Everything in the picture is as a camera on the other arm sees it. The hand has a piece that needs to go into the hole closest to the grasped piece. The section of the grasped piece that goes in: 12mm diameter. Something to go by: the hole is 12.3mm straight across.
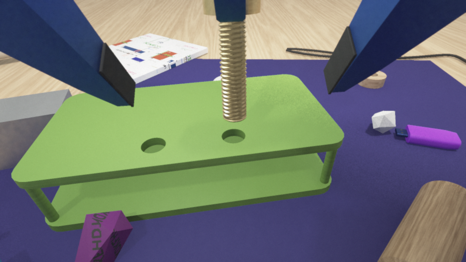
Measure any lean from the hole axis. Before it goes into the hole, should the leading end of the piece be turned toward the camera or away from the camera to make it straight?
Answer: away
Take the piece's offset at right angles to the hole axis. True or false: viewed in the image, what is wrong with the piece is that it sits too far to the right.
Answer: True
